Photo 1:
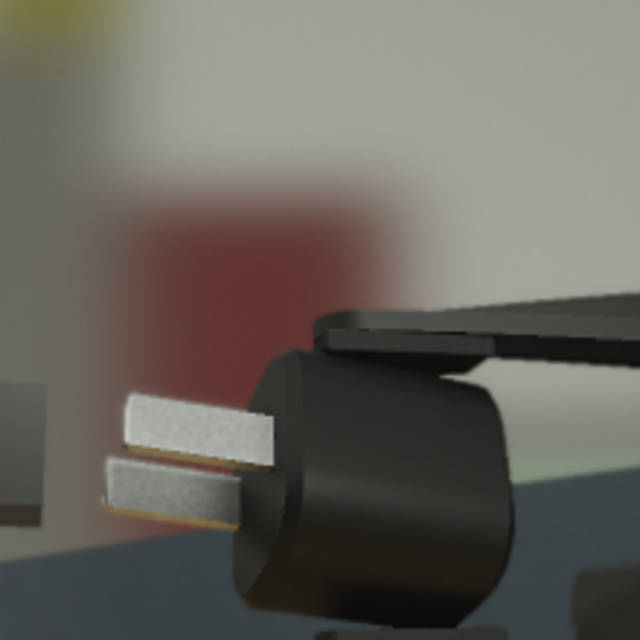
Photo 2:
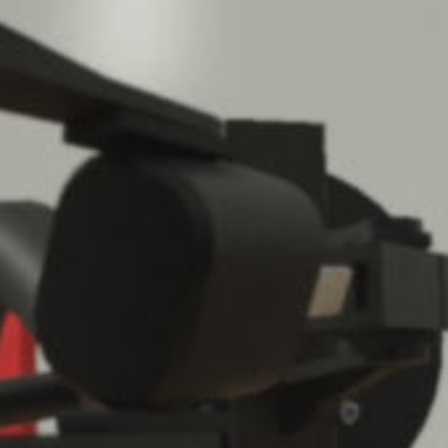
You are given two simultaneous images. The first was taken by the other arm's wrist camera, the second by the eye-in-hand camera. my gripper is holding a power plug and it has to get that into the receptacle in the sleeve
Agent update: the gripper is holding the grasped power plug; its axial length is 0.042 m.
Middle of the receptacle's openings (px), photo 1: (44, 460)
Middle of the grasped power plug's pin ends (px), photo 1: (114, 454)
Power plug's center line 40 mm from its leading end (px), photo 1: (455, 508)
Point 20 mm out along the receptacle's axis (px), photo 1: (231, 468)
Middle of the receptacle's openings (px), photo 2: (324, 288)
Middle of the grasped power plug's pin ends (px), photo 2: (304, 275)
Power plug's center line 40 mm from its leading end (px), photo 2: (119, 282)
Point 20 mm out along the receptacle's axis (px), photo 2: (239, 279)
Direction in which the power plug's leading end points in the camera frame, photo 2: [0.40, -0.12, 0.91]
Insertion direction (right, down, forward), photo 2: [0.47, -0.03, 0.88]
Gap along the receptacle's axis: 7 mm
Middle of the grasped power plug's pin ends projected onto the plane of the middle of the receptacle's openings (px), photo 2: (334, 279)
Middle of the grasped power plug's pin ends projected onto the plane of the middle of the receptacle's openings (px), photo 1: (44, 452)
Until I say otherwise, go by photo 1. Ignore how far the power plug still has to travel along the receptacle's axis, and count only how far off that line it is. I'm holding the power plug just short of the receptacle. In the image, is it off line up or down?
up
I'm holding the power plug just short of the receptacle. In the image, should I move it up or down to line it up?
down
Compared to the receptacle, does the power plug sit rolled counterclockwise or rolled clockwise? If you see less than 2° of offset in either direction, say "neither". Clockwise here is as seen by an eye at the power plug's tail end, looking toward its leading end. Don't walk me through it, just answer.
Clockwise
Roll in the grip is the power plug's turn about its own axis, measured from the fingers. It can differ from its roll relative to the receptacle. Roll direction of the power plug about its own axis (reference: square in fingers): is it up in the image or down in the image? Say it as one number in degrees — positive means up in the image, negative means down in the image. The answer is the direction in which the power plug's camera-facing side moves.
22.5
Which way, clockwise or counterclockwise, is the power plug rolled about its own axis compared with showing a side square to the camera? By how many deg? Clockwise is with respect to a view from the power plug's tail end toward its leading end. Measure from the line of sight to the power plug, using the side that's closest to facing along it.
Clockwise, 33.4°
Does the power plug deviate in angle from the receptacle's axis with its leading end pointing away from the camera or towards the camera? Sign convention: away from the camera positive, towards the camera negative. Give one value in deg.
-3.6
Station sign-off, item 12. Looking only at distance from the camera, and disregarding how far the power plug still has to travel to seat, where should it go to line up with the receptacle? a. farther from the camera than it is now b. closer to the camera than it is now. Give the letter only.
b
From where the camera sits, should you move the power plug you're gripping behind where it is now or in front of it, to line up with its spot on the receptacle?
In front
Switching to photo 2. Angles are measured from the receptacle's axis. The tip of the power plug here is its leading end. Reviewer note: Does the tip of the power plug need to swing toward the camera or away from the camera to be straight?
The tip needs to swing 5.4° toward the camera.
